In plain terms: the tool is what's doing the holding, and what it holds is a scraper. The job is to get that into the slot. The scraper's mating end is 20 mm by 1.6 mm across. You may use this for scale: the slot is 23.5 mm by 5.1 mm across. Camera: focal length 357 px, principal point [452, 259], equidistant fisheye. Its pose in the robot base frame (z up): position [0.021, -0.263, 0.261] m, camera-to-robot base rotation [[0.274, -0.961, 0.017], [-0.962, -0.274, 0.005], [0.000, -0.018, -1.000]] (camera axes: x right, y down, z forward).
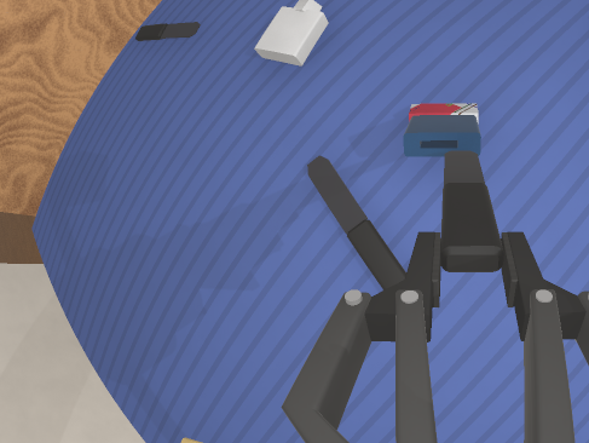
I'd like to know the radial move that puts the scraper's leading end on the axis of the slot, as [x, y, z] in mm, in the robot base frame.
[-0.3, 14.2, 2.8]
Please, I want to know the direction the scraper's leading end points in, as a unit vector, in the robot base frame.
[0.55, 0.17, -0.82]
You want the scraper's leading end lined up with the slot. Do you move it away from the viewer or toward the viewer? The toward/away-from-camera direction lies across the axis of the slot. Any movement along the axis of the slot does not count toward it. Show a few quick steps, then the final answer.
Leading end at [460, 151], slot at [438, 144]
Gap along the axis ≈ 0.2 mm
Pushed straight in, it lands at [460, 151]
Its miss has a component of 6.3 px away from the viewer
Scale that way ≈ 1.49 px/mm
Offset = 6.3 / 1.49 = 4.2 mm
So: Toward
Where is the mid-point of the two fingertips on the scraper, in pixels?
[470, 245]
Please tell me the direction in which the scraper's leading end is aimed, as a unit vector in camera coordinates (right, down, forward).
[-0.01, -0.56, 0.83]
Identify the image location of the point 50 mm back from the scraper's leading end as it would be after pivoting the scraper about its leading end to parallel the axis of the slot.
[462, 183]
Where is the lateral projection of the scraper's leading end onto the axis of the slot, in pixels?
[438, 144]
